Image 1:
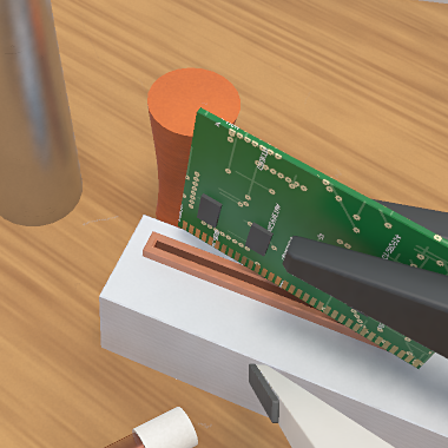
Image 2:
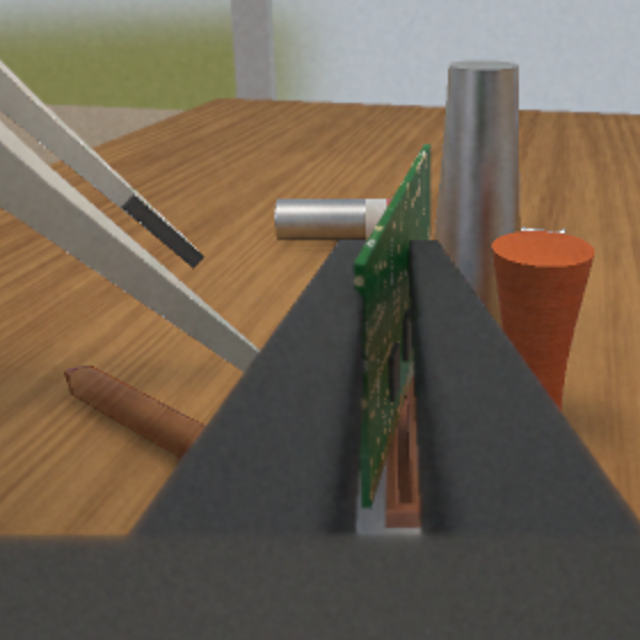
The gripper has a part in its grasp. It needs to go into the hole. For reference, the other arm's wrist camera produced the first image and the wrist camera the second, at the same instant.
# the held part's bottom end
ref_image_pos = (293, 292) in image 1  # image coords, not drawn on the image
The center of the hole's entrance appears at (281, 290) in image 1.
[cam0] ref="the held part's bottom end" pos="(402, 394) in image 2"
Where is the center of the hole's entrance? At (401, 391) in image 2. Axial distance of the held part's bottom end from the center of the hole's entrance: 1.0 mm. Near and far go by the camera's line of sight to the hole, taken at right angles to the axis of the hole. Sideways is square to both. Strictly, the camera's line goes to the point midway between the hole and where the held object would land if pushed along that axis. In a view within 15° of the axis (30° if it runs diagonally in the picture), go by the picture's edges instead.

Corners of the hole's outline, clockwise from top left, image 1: (160, 240), (414, 337), (412, 344), (156, 246)

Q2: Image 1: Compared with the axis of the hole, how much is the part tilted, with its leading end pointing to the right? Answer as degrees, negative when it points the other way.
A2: -1
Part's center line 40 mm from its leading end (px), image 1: (339, 198)

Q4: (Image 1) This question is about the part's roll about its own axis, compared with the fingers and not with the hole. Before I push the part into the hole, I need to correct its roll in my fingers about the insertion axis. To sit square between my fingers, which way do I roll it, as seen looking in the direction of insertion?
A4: Counterclockwise

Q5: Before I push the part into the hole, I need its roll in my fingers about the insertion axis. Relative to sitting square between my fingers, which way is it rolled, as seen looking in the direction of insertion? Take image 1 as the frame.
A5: Clockwise
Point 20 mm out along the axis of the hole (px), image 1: (298, 247)

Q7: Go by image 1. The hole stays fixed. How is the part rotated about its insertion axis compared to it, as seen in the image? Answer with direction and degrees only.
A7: clockwise 11 degrees
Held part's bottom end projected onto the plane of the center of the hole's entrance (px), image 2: (402, 399)
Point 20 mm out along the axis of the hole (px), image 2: (401, 303)
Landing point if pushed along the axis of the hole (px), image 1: (292, 294)
